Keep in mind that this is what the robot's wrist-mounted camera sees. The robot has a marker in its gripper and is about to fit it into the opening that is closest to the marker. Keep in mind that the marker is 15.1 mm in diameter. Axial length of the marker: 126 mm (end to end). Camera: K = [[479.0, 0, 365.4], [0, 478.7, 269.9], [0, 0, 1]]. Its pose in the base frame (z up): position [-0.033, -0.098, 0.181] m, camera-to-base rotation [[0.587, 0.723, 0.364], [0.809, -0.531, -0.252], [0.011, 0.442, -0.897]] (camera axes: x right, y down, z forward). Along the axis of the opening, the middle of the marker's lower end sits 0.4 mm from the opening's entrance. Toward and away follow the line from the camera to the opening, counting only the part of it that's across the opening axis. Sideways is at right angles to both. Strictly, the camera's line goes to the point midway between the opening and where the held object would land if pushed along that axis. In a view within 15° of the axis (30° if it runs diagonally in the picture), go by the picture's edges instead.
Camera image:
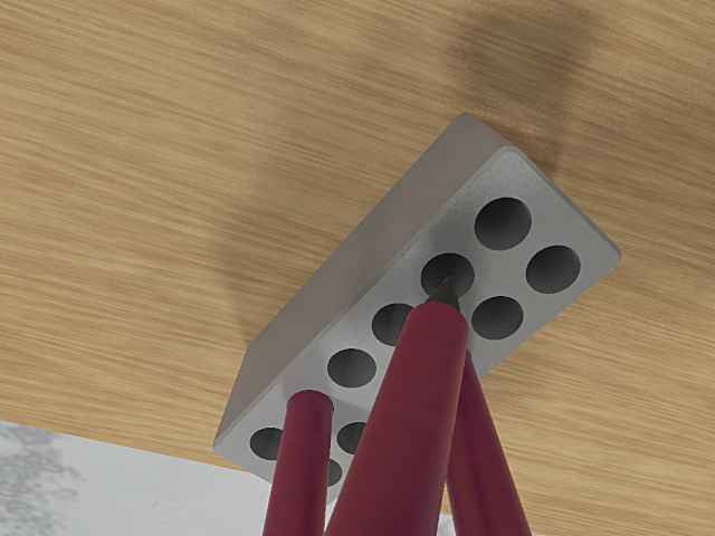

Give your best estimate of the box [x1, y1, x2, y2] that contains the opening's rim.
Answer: [420, 252, 474, 301]
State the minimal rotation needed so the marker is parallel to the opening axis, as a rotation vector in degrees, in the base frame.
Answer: [-14, 9, 0]
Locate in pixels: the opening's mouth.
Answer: (447, 277)
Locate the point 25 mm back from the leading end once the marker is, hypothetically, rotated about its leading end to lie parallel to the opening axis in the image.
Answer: (468, 324)
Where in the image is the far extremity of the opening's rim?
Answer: (455, 299)
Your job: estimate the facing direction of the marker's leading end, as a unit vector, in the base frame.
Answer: [0.15, 0.24, -0.96]
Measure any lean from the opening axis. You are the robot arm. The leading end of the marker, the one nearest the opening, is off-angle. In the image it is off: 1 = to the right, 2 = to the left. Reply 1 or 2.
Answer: 1
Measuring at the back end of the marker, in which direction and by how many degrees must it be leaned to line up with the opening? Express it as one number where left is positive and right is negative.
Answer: -16°
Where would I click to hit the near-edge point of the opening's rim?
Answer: (439, 254)
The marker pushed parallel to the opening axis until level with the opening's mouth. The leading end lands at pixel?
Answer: (450, 276)
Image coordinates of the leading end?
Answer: (450, 277)
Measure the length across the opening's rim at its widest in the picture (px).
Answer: 55
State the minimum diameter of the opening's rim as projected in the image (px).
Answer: 47
